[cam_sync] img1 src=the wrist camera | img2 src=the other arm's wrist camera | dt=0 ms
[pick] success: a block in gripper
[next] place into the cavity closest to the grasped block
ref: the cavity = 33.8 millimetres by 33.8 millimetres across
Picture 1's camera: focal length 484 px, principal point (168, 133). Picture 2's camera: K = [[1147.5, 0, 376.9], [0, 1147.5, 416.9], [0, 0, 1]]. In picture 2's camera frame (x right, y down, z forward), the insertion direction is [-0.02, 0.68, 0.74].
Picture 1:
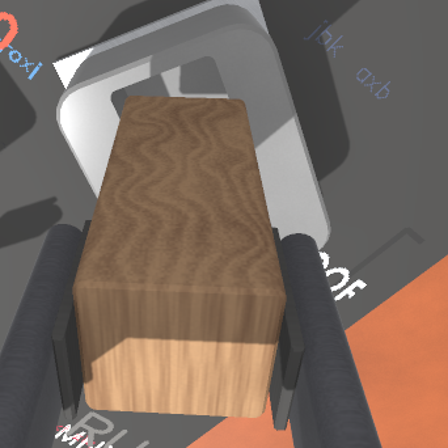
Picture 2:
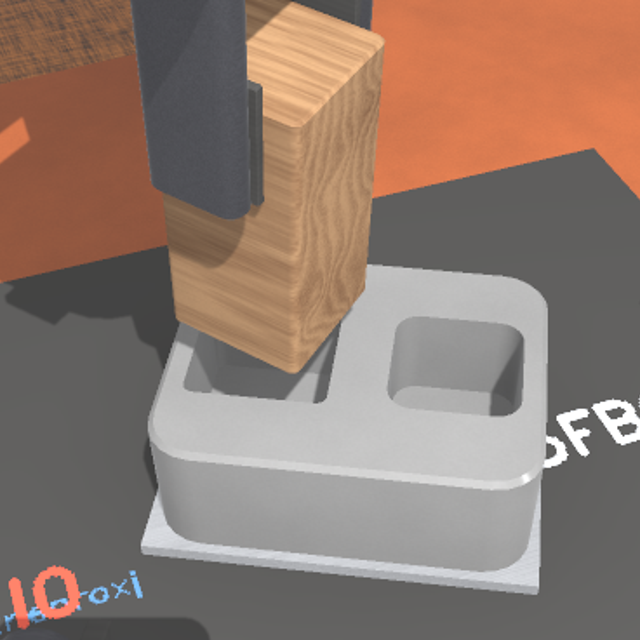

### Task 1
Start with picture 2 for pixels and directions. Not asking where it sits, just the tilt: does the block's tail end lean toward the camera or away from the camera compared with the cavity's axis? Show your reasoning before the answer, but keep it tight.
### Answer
Tip at (271, 303)
50 mm back along its center line: (270, 127)
If it were straight, that would be at (259, 114)
The difference has a component of 11.9 px toward the camera
At about 2.84 px/mm, that's 11.9 / 2.84 = 4.2 mm
Its tail end leans asin(4.2 / 50) = 5° that way, so its tip points away from the camera
Answer: toward
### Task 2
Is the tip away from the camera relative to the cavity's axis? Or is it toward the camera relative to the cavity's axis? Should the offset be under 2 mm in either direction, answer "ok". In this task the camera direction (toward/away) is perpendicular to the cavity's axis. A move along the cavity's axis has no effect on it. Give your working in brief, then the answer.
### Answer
Picture 2: tip at (271, 303), cavity at (265, 346)
Picture 1: tip at (183, 147), cavity at (179, 121)
Let g be the gap along the axis, d the offset away from picture 2's camera, and s the offset to the right in picture 2
s ≈ 2.1 mm
In picture 2 it looks 9.9 mm out along the axis: 0.72 g + 0.69 d = 9.9
In picture 1 it looks 0.8 mm across the axis (right is positive): 0.86 d + 0.51 s = 0.8
Solving: g = 14.1 mm, d = -0.3 mm
Answer: ok
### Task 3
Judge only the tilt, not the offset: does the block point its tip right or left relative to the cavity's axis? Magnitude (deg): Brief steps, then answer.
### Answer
Tip at (271, 303)
50 mm back along its center line: (270, 127)
If it were straight, that would be at (259, 114)
The difference has a component of 9.4 px right
At about 5.07 px/mm, that's 9.4 / 5.07 = 1.9 mm
Its tail end leans asin(1.9 / 50) = 2° that way, so its tip points left
Answer: left, 2°
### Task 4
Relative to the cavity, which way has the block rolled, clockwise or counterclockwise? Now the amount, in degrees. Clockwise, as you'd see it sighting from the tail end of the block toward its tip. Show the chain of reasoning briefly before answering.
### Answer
Across its tip, its midline runs from (215, 277) to (330, 330)
Matched to the cavity, that would run from (204, 294) to (338, 311)
So it's rolled about 22° clockwise
Answer: clockwise, 22°
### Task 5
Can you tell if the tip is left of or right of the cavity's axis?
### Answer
right
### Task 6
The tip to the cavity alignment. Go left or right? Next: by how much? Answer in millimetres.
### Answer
left, 2.1 mm
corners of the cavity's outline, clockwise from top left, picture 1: (107, 93), (212, 53), (247, 148), (150, 182)
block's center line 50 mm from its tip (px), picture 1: (179, 278)
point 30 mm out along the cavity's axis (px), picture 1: (182, 168)
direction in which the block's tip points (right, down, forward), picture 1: [0.04, -0.49, 0.87]
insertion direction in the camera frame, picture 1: [0.00, -0.42, 0.91]
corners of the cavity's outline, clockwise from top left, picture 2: (211, 294), (344, 306), (325, 404), (180, 390)
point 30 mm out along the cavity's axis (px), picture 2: (258, 248)
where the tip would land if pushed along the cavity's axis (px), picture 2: (274, 347)
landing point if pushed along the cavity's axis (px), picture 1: (182, 127)
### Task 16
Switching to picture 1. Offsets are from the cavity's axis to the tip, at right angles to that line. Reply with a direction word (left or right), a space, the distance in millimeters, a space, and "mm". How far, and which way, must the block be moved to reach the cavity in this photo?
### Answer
left 0.8 mm
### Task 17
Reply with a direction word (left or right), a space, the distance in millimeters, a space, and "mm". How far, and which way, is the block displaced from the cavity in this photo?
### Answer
right 0.8 mm
